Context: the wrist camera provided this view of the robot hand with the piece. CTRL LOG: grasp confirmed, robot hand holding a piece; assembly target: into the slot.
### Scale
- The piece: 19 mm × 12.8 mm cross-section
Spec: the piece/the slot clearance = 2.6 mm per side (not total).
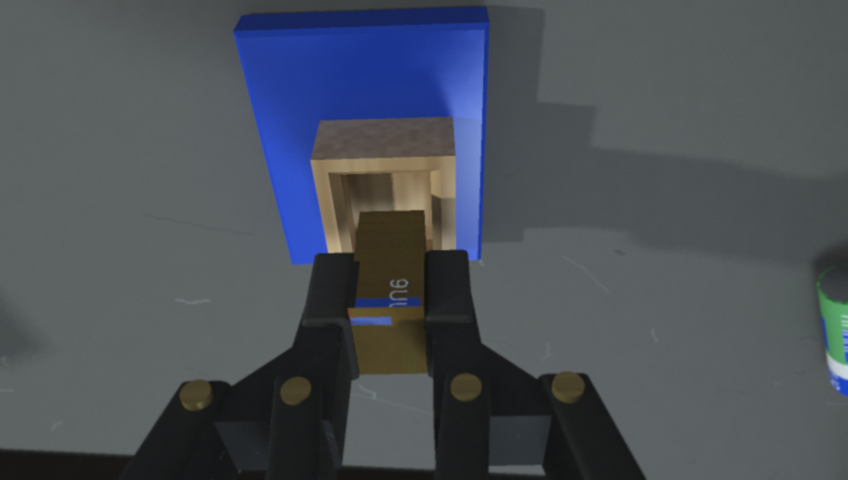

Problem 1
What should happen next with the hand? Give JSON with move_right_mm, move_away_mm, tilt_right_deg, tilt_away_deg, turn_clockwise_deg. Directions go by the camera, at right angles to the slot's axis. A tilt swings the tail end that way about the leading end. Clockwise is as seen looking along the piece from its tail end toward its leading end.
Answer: {"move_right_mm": -1.5, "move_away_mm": -1.4, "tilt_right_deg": 0, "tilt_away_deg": -1, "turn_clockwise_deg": 0}

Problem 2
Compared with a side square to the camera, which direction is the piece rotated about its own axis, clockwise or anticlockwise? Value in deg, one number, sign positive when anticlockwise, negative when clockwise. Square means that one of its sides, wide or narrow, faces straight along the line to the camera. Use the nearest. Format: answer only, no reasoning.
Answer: 6
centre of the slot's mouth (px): [389, 225]
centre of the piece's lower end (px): [395, 245]
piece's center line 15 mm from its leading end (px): [392, 299]
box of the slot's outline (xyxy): [339, 177, 433, 267]
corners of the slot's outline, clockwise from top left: [339, 180], [430, 177], [433, 265], [353, 267]
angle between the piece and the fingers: 1°
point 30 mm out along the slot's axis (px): [382, 337]
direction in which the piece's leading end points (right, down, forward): [0.00, -0.68, 0.73]
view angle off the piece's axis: 43°
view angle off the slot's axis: 41°
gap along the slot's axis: 5 mm
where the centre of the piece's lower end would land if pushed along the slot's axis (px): [396, 231]
